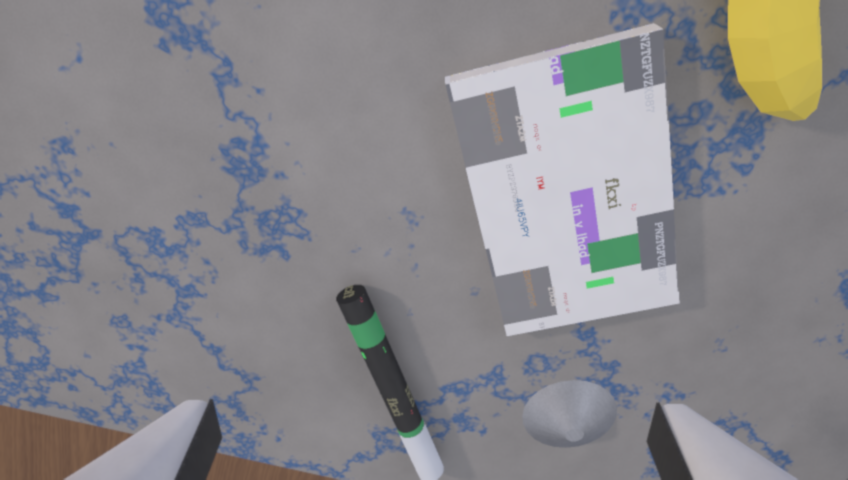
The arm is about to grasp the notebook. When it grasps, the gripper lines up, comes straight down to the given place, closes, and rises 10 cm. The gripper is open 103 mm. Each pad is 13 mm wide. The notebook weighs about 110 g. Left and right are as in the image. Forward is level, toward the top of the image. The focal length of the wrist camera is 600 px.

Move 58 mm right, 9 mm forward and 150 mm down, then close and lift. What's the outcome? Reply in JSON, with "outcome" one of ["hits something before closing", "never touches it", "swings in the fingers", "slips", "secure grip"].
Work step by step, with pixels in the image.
Open fingertips: (448, 150) and (680, 150)
Their height above the table: 6 mm
Way in: clear.
The fingers overlap it by 6 mm from their tips.
Width at the pads: 93 mm
Once gripped, the pads press on it about 15° from head-on.
Weight: about 110 g
Center of mass: (571, 198), 24 mm horizontally from the middle of where it's gripped
The pads can hold that.
Answer: {"outcome": "secure grip"}
